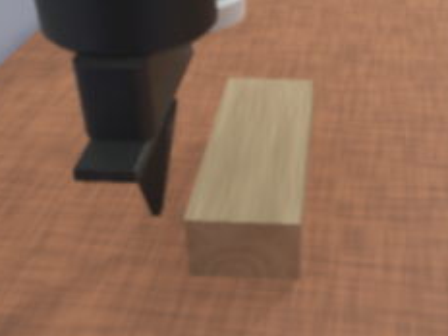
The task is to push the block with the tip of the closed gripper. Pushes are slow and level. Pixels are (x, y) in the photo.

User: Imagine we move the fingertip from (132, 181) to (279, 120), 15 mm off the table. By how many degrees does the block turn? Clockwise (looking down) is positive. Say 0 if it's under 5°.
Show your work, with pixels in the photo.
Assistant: In the photo, it goes mostly right.
The center of mass is at (259, 165).
The push's line passes above the center of mass.
Pushing right, above the center of mass, turns it clockwise.
Answer: 24
